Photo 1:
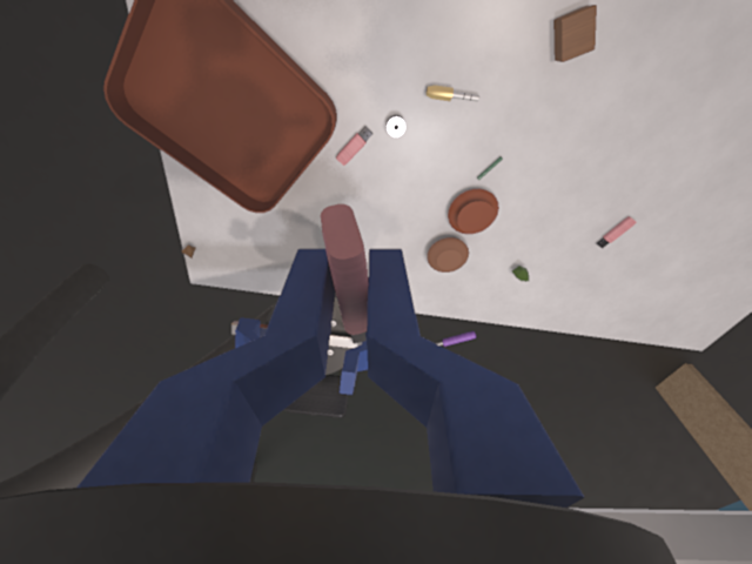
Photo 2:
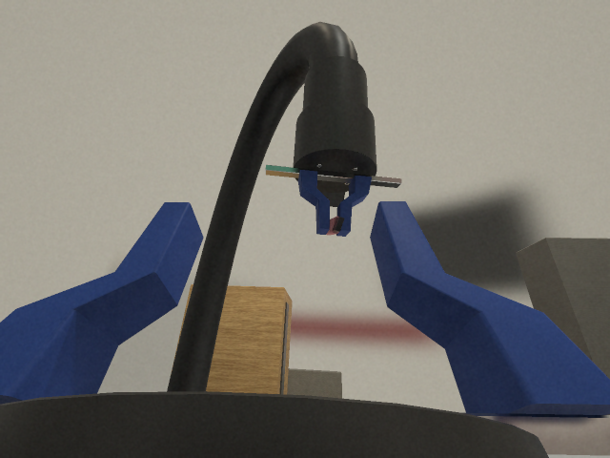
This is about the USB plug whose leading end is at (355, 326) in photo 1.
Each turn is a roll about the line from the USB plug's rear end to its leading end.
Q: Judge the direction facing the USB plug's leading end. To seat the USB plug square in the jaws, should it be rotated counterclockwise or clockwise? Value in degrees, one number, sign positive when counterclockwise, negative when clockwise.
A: +16
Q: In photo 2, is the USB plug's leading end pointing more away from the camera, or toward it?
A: Toward
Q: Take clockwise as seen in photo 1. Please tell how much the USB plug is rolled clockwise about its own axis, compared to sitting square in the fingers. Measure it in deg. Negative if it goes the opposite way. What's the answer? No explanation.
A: -16
